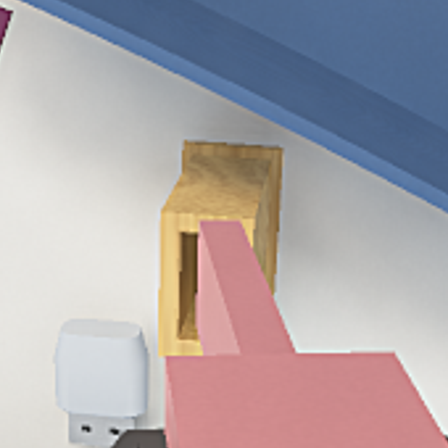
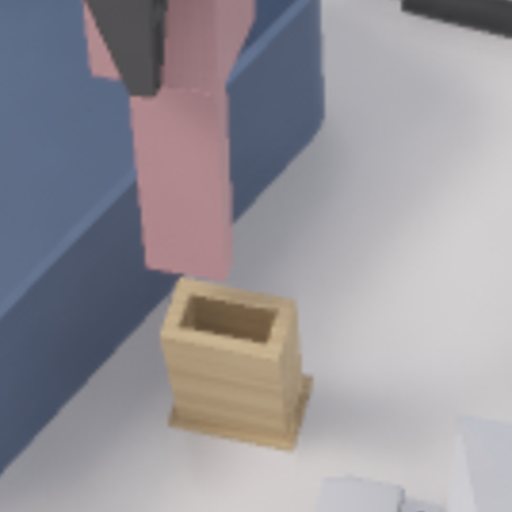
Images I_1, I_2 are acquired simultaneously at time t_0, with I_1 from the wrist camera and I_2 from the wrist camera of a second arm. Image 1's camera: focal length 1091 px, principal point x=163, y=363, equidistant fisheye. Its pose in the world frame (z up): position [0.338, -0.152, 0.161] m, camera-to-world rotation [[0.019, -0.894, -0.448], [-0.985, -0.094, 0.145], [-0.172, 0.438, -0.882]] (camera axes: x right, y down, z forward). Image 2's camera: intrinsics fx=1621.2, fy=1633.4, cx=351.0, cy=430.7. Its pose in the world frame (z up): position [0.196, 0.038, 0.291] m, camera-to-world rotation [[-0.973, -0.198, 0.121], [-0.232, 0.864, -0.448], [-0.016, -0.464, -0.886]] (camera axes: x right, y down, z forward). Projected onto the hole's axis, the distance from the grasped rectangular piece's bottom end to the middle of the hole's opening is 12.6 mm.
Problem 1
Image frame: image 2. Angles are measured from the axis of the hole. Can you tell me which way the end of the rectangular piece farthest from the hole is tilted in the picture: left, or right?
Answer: Right
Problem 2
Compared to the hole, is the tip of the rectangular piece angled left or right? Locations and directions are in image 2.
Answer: Left.
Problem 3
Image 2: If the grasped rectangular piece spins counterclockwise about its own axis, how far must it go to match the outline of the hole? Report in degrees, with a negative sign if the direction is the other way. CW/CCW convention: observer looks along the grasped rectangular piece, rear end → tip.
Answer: -1
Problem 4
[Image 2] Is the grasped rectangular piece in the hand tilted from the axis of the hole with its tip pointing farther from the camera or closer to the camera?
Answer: closer
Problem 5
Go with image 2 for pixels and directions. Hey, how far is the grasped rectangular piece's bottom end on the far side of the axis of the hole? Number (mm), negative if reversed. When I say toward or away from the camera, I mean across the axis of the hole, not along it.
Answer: 6.6
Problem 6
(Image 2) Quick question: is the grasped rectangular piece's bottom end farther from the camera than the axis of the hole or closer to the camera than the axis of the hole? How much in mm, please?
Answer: farther, 6.6 mm
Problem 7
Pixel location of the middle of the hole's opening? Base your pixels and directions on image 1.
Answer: x=204, y=289
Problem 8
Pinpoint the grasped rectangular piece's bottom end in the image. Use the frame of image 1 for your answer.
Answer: x=217, y=273
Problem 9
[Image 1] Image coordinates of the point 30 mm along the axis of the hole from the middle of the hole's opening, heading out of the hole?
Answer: x=174, y=370
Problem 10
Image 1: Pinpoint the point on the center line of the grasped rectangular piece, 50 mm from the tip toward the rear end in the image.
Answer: x=269, y=435
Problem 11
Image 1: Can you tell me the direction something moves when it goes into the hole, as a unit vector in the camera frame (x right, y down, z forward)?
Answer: [0.17, -0.44, 0.88]
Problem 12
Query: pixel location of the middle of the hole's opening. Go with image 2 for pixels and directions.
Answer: x=228, y=318
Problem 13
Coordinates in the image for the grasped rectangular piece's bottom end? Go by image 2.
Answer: x=190, y=264
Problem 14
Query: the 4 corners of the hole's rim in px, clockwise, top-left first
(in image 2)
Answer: x=190, y=293, x=276, y=310, x=266, y=343, x=179, y=326
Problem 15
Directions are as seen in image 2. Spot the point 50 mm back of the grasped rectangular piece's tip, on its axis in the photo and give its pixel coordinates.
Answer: x=176, y=64
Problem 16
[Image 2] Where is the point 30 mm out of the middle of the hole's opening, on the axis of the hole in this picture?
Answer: x=215, y=237
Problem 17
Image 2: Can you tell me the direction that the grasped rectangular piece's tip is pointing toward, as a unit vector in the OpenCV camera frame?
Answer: [-0.02, 0.66, 0.75]
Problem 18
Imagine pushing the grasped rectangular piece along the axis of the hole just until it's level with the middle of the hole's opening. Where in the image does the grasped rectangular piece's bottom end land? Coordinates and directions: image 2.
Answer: x=196, y=297
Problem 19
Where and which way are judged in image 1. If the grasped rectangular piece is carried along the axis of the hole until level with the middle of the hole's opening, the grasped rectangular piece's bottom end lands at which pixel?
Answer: x=227, y=245
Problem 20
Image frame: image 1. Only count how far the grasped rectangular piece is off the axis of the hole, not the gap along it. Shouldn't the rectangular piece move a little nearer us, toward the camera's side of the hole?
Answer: No
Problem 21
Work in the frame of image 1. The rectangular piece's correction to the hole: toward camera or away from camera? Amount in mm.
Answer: Away from camera, 8.8 mm.
